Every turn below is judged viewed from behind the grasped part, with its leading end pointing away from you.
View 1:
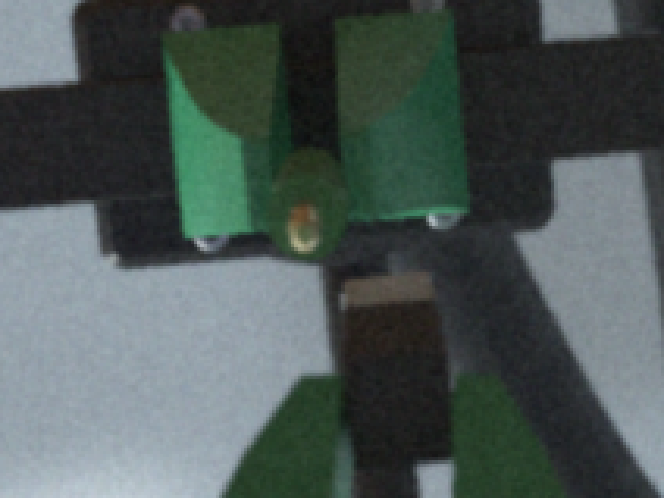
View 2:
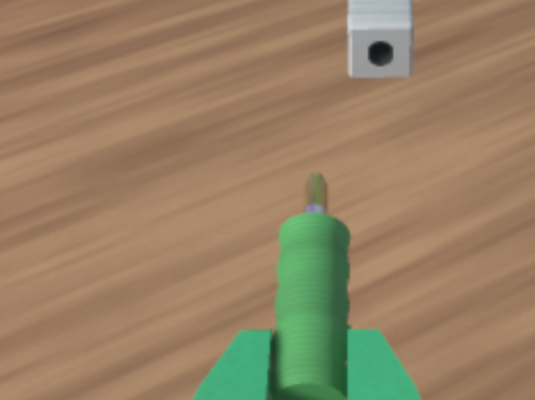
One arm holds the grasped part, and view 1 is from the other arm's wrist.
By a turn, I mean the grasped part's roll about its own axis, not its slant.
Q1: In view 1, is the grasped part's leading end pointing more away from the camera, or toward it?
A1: Toward
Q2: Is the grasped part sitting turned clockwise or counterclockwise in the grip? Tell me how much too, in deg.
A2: 0°
